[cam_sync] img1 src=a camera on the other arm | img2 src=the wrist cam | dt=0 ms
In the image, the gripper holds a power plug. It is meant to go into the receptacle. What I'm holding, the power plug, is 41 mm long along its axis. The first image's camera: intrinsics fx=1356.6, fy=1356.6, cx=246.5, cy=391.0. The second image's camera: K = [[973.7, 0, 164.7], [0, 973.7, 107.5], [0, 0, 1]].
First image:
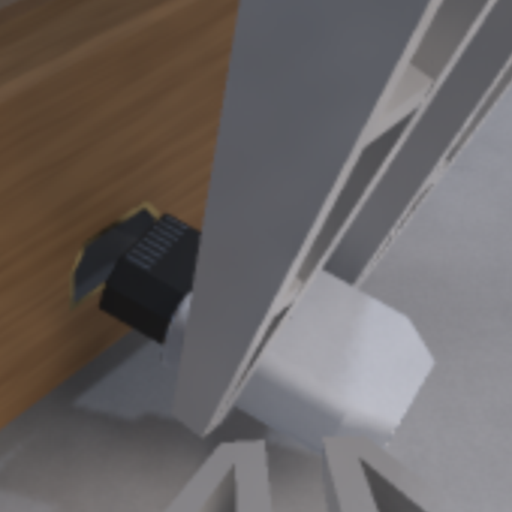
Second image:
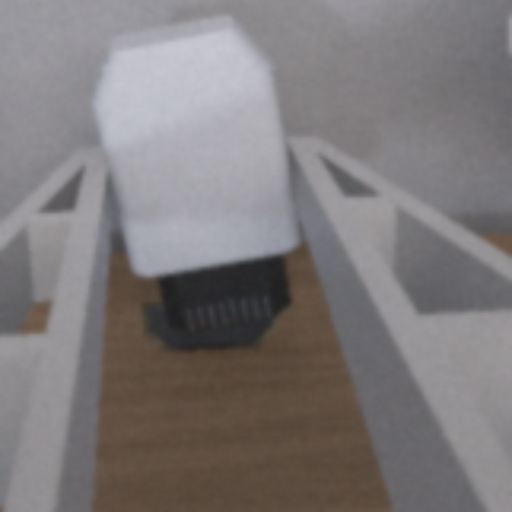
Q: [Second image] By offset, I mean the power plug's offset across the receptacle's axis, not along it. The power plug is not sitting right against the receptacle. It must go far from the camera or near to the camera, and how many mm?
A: Far from the camera, by 2.8 mm.

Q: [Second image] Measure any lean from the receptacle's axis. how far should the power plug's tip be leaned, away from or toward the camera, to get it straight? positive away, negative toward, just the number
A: +14°

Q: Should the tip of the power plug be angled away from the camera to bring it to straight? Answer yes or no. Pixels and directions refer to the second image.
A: yes

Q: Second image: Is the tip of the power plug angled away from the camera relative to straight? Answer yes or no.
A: no

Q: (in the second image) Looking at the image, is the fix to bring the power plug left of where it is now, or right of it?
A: The fix is to bring it left.

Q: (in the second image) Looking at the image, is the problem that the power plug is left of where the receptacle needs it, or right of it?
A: It's right of it.

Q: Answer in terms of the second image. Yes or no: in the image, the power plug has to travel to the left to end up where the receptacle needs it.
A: Yes

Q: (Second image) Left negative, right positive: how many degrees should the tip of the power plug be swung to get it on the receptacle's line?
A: -10°

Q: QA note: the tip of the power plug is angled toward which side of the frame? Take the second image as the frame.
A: Right

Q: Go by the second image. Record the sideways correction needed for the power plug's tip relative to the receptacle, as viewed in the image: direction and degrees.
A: Left, 10°
